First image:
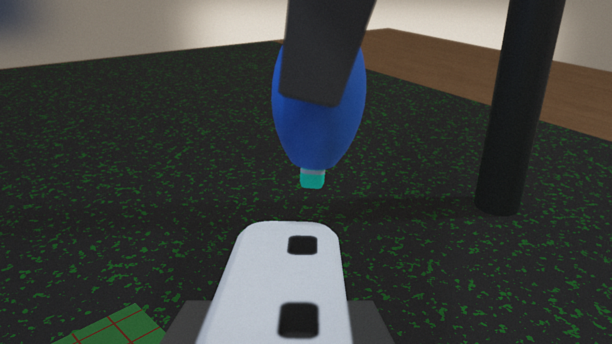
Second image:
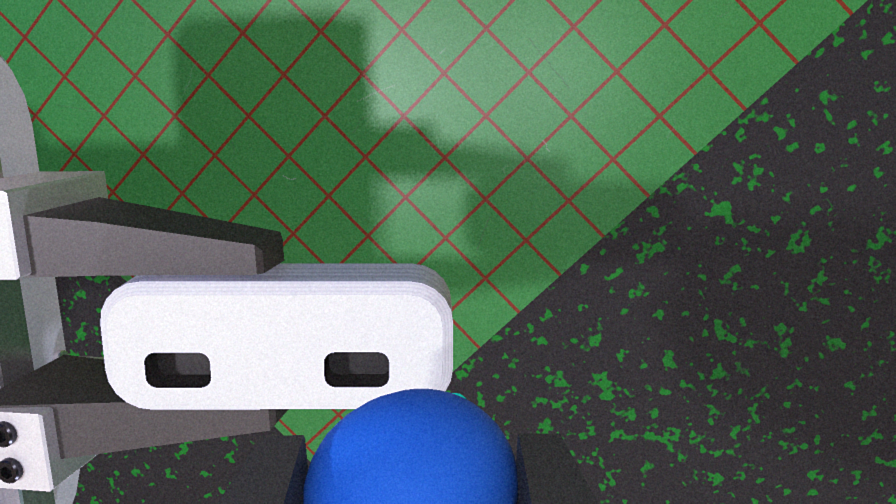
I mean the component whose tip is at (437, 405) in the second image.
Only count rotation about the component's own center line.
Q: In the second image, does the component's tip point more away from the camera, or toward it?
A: away
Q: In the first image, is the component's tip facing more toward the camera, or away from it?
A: away
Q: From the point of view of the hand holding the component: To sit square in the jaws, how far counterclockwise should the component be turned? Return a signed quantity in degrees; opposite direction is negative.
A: -0.2
